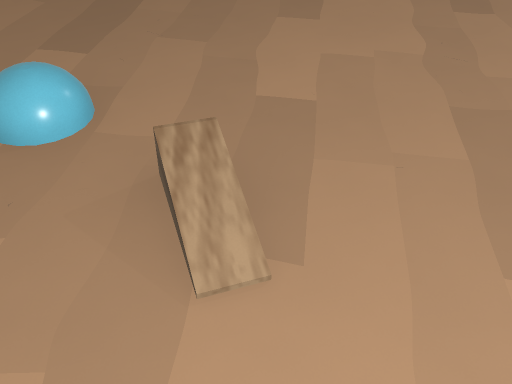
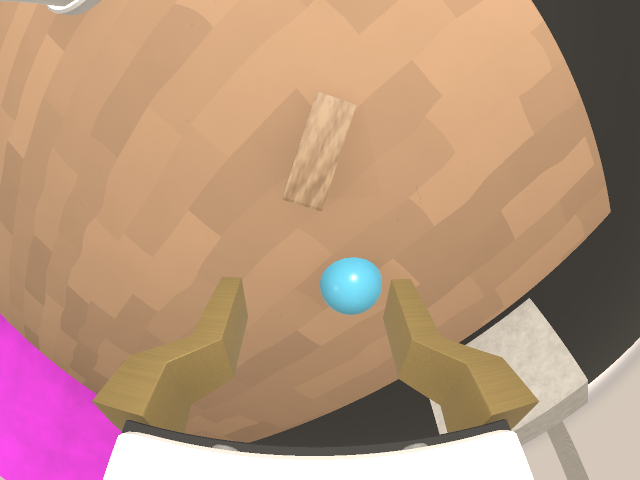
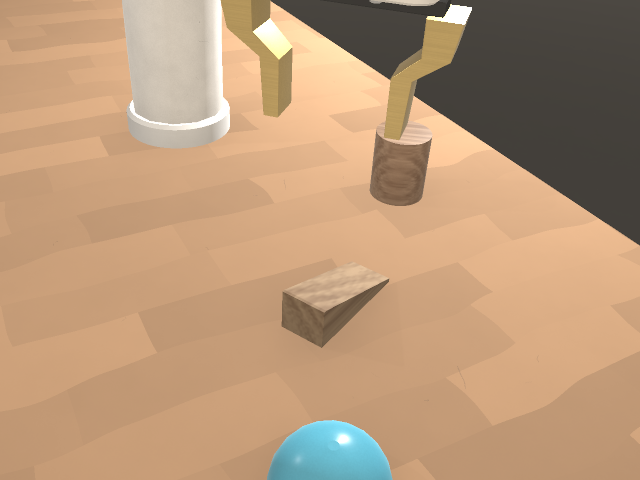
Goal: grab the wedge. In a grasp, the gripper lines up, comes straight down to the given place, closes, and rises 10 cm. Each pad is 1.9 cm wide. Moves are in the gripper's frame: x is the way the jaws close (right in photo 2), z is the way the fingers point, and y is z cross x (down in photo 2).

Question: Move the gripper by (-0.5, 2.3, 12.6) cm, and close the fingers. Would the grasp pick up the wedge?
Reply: No.

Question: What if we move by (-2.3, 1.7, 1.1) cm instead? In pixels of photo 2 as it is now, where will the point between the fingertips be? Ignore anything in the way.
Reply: (259, 312)

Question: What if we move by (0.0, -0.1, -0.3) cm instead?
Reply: (316, 304)

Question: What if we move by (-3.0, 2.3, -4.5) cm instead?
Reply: (219, 440)

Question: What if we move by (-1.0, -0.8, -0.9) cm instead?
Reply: (285, 300)

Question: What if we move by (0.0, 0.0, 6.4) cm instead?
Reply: (315, 221)

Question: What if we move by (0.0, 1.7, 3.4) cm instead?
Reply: (315, 280)

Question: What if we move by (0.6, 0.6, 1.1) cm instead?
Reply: (330, 294)

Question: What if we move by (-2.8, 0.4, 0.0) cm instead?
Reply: (240, 305)
